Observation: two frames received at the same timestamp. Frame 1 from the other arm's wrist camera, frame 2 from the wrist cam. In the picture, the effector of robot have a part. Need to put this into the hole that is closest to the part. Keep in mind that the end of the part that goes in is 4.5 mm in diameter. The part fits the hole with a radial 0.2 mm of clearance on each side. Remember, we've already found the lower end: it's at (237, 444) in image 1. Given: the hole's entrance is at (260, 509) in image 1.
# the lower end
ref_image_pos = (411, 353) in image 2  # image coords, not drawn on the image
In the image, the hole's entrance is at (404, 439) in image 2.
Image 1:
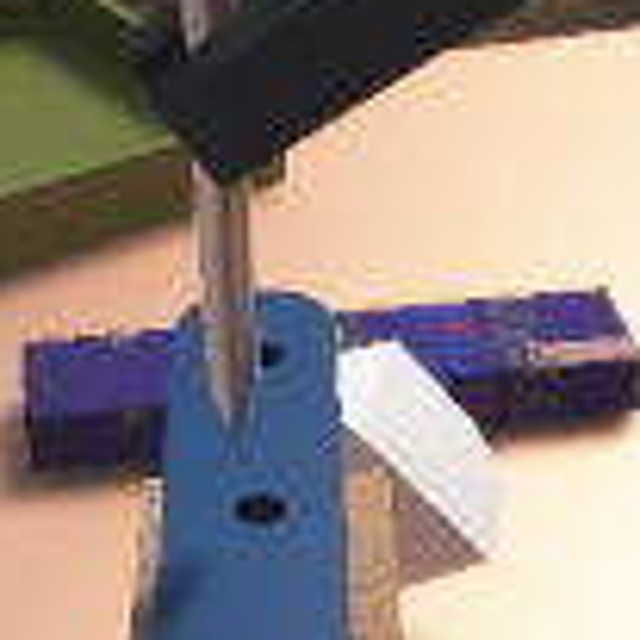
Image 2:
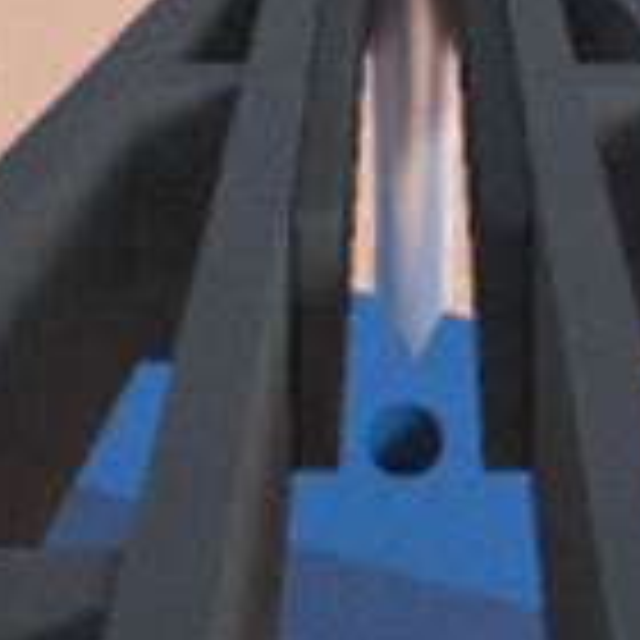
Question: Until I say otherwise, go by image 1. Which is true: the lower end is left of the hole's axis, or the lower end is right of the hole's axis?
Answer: Left
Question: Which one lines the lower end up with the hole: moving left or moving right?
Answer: Right
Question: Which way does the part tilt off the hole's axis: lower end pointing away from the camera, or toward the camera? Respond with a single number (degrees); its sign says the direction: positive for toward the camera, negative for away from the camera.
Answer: 0
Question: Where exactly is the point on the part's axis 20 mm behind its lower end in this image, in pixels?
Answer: (225, 238)
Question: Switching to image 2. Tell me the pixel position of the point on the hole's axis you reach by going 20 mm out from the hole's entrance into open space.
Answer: (403, 255)
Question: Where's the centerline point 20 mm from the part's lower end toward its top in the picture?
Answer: (411, 154)
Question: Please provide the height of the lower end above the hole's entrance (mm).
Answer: 7.0 mm
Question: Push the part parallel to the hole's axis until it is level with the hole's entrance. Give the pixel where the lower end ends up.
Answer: (411, 413)
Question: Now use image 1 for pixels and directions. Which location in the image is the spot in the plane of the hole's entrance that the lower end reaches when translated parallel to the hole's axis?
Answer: (240, 510)
